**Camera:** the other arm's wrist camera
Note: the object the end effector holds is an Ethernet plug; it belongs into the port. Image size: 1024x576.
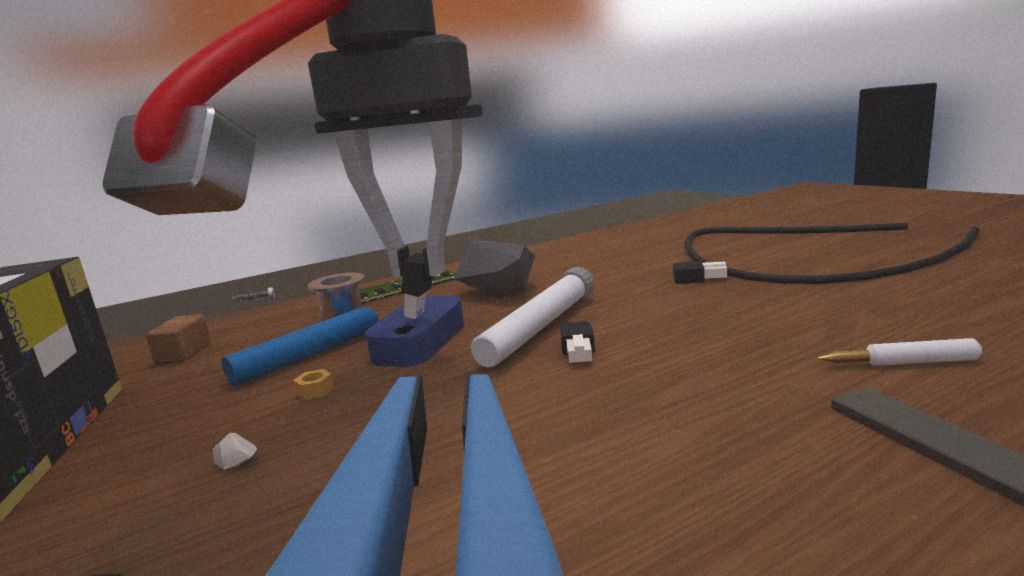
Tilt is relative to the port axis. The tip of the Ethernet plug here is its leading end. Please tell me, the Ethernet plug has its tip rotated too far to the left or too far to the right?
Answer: Too far to the left.
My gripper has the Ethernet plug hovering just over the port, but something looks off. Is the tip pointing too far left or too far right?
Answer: Too far left.
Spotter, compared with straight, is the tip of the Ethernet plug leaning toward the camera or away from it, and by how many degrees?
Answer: Away from the camera, 9°
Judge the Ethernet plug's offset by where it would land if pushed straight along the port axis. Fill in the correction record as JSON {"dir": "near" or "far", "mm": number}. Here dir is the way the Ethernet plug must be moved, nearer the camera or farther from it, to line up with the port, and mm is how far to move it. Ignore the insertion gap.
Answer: {"dir": "near", "mm": 12}
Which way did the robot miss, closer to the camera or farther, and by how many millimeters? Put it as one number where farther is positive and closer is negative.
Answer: +12 mm
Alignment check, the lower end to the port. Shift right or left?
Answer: left
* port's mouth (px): [405, 329]
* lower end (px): [414, 314]
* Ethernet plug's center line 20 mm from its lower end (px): [417, 282]
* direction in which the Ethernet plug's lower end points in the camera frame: [-0.15, 0.91, 0.38]
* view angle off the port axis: 71°
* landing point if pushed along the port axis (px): [415, 320]
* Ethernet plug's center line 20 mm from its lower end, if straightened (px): [408, 280]
